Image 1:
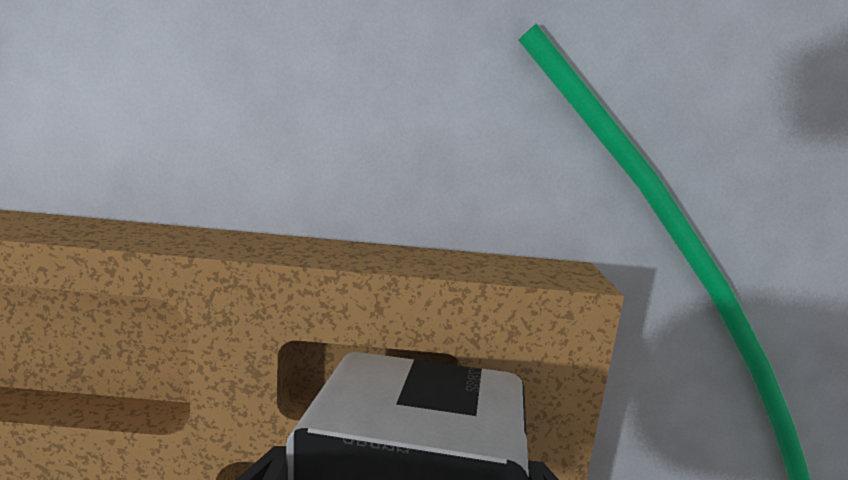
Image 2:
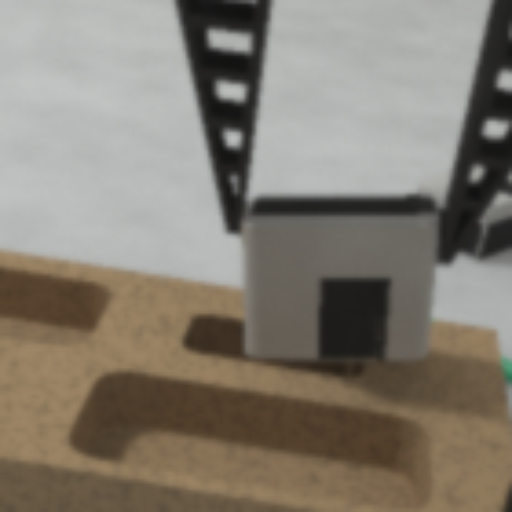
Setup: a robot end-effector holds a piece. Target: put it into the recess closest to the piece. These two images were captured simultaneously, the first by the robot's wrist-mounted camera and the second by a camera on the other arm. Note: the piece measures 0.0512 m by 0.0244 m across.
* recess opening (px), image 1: [368, 387]
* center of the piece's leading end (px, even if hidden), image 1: [428, 400]
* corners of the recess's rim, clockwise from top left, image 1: [277, 338], [464, 355], [454, 433], [276, 418]
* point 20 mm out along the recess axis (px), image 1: [359, 430]
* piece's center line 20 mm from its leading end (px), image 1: [416, 444]
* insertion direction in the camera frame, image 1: [0.01, -0.26, 0.96]
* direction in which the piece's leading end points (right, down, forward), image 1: [0.16, -0.23, 0.96]
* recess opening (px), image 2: [274, 344]
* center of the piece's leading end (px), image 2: [336, 341]
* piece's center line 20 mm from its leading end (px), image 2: [338, 274]
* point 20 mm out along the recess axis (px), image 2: [284, 280]
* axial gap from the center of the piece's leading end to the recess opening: 4.1 mm
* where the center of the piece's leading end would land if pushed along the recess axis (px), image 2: [333, 354]
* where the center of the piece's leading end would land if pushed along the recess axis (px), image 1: [428, 392]
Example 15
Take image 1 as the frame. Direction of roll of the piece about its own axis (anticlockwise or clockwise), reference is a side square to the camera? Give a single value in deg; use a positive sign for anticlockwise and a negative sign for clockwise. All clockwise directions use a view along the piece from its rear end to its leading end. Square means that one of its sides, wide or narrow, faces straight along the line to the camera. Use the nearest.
11
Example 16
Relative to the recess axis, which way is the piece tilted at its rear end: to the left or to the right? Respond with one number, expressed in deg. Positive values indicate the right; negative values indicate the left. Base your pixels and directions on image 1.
-9
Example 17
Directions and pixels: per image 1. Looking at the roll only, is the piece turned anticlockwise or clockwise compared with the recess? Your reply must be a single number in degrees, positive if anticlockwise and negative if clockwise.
2
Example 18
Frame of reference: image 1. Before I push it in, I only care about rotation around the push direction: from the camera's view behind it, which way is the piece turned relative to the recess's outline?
Counterclockwise
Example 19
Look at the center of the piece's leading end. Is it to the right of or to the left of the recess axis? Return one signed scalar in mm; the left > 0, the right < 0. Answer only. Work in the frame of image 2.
-17.4
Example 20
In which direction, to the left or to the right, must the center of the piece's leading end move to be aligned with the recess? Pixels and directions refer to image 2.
left
